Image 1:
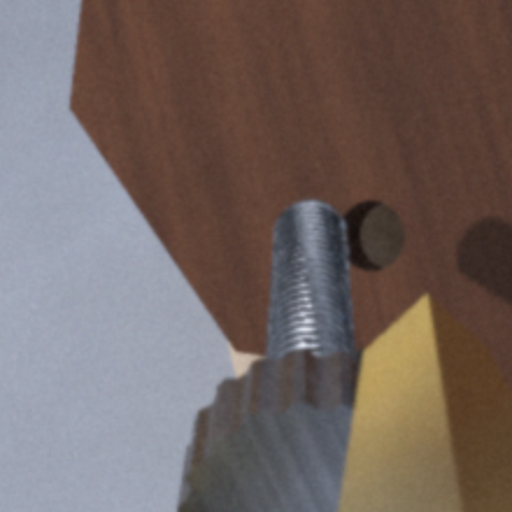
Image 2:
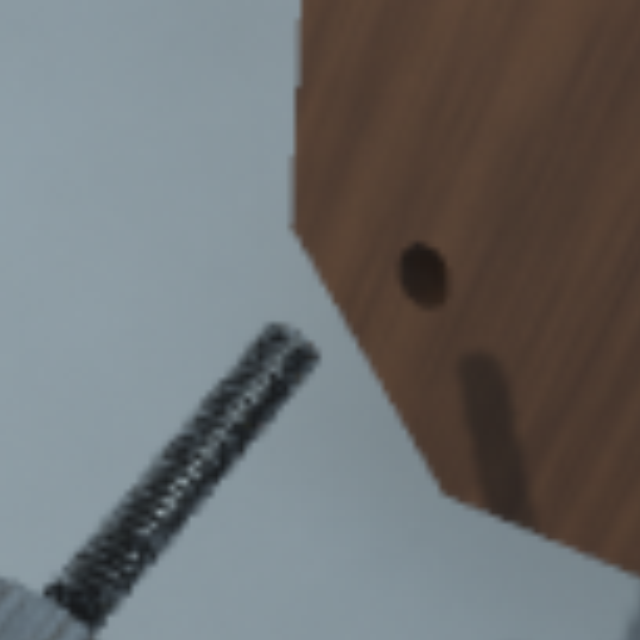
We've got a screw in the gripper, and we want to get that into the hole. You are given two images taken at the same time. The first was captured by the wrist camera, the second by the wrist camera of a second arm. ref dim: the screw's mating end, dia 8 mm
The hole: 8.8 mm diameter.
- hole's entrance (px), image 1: (371,235)
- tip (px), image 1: (310,232)
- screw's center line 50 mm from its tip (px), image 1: (311,503)
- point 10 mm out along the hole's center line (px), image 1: (340,236)
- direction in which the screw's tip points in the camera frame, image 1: [0.00, -0.30, 0.95]
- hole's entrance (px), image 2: (424,276)
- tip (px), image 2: (294,343)
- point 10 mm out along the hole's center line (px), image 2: (369,295)
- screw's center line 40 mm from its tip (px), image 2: (80,601)
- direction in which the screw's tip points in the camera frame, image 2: [0.50, -0.68, 0.54]
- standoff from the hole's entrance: 25.6 mm
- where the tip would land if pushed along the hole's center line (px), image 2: (437,292)
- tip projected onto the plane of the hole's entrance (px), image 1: (392,232)
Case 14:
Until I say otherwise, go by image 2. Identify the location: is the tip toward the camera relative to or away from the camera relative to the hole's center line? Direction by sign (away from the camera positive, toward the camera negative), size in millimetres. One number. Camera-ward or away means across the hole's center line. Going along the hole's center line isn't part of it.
-1.4
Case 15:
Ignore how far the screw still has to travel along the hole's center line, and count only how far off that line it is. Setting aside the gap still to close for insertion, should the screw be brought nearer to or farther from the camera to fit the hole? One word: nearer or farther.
farther
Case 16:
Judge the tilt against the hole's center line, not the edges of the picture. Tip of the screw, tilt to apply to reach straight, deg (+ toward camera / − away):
-16°
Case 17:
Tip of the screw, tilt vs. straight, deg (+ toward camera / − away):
16°
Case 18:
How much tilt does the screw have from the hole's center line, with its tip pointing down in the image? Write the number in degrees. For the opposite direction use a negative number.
-29
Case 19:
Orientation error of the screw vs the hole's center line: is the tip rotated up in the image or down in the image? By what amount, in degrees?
up, 29°
